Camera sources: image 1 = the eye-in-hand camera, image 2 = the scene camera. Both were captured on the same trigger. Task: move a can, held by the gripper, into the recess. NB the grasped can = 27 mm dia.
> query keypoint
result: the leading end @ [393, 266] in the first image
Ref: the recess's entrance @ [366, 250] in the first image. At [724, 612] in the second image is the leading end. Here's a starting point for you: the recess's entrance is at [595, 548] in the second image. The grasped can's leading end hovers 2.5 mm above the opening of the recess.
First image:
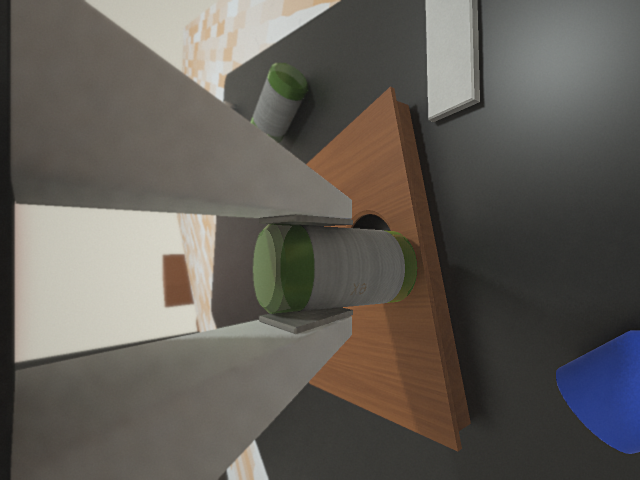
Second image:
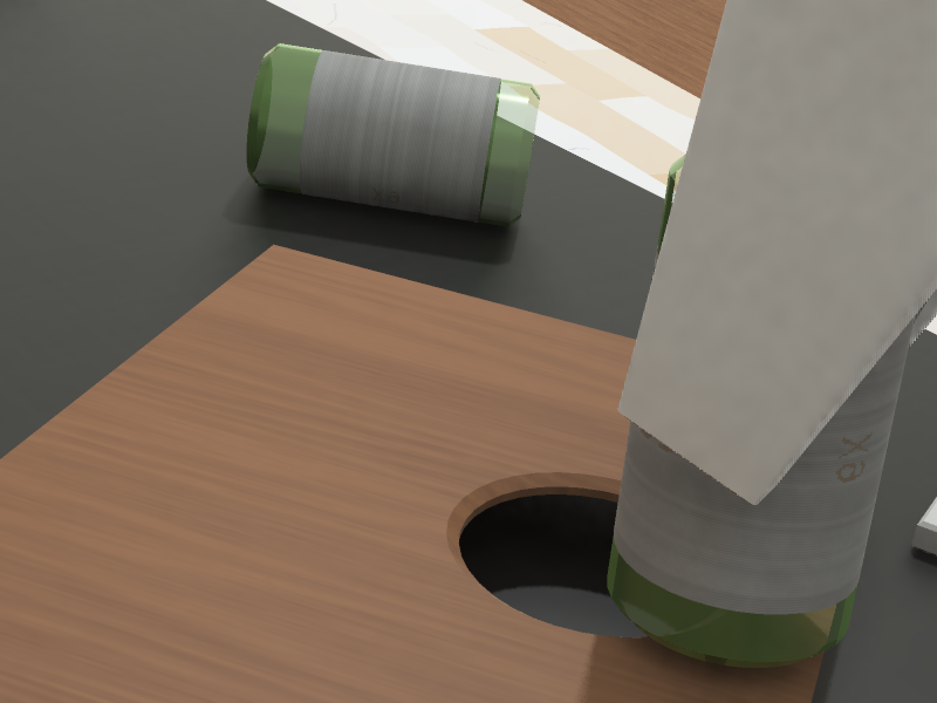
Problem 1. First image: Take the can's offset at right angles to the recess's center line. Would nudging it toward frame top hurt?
No

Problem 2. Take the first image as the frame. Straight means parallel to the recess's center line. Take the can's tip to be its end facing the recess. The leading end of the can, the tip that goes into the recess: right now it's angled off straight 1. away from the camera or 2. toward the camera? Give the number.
2

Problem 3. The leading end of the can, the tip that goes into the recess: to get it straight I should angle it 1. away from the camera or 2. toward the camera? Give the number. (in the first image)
1

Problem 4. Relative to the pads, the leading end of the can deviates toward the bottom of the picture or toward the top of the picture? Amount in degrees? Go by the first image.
2 degrees down

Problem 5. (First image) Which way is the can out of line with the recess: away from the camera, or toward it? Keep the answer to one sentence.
It is out of line toward the camera.

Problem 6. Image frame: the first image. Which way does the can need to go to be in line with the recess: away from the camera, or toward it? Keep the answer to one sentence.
It needs to go away from the camera.

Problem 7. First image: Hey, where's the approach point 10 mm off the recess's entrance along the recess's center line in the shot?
[348, 250]

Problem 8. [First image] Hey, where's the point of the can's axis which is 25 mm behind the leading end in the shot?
[338, 266]

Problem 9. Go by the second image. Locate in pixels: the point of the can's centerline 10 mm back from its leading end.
[739, 532]

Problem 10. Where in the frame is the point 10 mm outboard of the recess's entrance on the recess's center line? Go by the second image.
[609, 476]

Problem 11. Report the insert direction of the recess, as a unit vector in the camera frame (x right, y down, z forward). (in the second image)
[-0.14, 0.89, 0.43]

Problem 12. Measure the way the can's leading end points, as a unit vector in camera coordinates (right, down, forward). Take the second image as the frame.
[-0.10, 0.92, 0.37]

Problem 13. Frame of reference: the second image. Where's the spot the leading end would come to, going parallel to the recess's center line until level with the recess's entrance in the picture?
[720, 630]

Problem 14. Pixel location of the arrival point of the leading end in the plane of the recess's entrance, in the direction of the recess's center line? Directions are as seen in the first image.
[398, 265]
